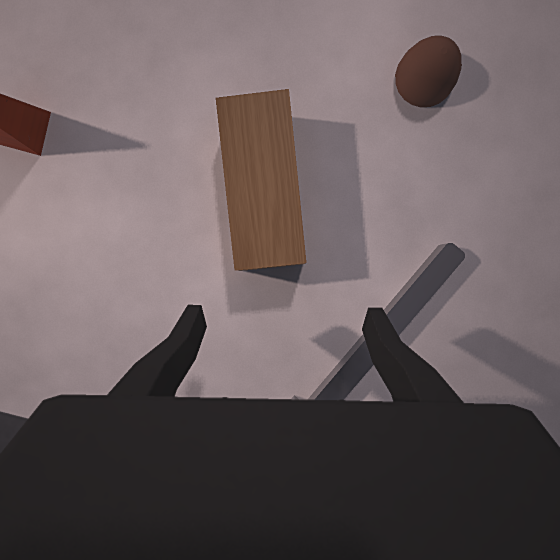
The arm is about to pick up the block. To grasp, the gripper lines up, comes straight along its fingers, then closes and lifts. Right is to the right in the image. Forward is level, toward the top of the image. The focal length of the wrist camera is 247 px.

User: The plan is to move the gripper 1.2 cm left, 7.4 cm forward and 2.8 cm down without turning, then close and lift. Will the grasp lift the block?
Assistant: Yes.
